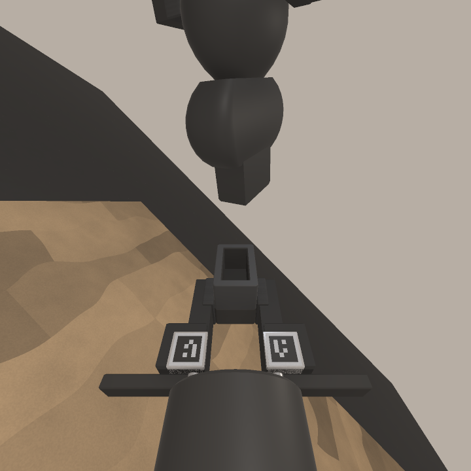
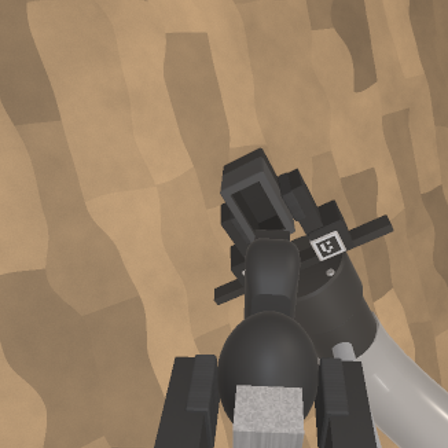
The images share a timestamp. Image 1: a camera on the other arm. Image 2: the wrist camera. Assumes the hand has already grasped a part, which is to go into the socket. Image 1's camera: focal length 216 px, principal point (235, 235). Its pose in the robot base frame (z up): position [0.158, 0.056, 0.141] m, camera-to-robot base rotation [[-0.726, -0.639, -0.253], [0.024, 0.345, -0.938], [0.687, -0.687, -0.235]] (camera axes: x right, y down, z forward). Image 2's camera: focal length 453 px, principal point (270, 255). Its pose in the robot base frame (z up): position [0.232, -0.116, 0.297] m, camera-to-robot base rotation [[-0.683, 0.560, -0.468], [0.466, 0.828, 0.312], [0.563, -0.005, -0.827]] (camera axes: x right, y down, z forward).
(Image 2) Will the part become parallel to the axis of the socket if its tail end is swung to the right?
yes

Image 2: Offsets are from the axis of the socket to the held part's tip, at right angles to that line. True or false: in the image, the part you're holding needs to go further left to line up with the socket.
True

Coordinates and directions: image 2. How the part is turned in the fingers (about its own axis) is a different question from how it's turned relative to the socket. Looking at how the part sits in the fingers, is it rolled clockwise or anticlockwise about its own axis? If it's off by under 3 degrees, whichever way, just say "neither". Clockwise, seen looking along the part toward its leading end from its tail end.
neither

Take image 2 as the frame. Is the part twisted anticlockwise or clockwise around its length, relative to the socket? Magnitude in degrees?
29 degrees clockwise

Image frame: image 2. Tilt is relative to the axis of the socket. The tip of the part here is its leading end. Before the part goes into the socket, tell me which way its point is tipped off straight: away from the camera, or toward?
Toward

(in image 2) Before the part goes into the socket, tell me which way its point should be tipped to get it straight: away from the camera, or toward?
Away

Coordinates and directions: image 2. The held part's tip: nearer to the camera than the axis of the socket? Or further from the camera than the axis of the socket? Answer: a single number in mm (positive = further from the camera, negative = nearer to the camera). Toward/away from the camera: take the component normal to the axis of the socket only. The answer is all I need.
-2.6
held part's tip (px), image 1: (246, 192)
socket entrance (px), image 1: (235, 262)
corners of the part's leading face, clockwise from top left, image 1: (220, 201), (246, 181), (268, 184), (245, 205)
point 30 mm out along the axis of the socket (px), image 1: (235, 219)
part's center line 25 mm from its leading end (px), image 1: (243, 139)
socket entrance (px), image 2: (258, 212)
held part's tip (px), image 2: (270, 256)
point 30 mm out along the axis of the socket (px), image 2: (259, 243)
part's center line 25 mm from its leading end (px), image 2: (269, 295)
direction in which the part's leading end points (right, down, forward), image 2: [0.02, -0.60, 0.80]
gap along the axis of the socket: 45.7 mm
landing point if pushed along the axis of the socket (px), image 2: (267, 207)
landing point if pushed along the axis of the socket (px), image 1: (244, 261)
